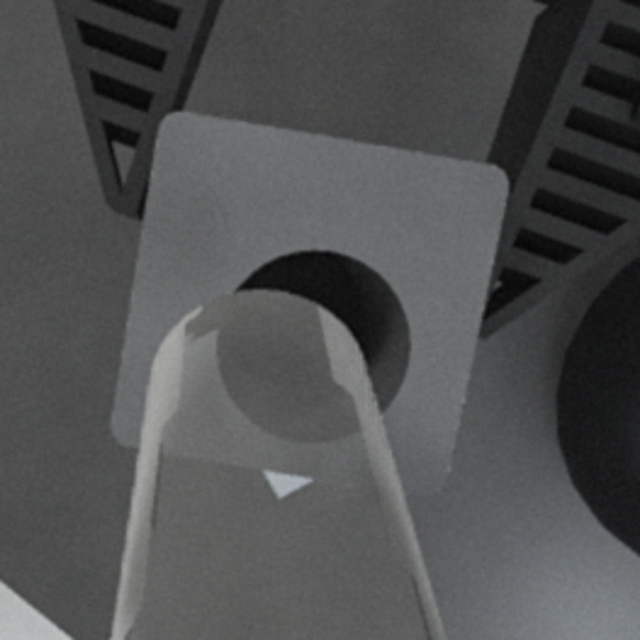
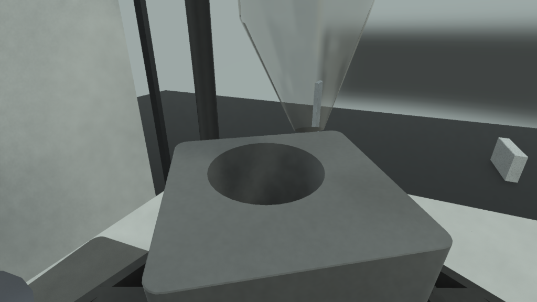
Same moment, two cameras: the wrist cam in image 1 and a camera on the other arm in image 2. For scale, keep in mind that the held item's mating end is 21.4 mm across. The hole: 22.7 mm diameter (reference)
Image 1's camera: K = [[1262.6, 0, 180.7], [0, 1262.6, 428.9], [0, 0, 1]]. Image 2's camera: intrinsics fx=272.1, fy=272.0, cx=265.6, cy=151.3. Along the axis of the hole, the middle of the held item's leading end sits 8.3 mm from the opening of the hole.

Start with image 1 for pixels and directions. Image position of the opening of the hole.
[313, 347]
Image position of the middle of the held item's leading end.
[253, 329]
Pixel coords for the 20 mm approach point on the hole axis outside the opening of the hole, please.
[328, 369]
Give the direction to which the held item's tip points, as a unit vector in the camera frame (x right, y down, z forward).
[0.03, -0.40, 0.91]
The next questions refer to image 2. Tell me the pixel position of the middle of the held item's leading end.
[309, 129]
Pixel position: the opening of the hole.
[266, 168]
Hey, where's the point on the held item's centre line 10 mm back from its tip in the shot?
[306, 72]
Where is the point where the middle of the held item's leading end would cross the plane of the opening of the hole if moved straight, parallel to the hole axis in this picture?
[305, 168]
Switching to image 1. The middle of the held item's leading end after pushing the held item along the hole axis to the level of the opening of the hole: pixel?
[251, 323]
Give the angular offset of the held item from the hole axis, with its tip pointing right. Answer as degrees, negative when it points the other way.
0
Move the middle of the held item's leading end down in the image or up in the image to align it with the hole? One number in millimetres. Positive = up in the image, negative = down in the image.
-3
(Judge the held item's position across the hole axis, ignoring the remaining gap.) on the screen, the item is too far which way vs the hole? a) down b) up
b
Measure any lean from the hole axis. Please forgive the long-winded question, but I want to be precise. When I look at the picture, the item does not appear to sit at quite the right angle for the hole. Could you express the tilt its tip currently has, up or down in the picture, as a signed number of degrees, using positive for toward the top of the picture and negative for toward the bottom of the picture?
+14°
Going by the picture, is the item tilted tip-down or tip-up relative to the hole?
tip-up
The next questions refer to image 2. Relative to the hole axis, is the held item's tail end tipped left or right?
Left
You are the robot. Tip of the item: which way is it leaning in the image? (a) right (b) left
a
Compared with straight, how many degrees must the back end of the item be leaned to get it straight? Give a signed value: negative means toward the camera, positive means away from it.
-13°
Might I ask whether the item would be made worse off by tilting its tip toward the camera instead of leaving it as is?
Yes
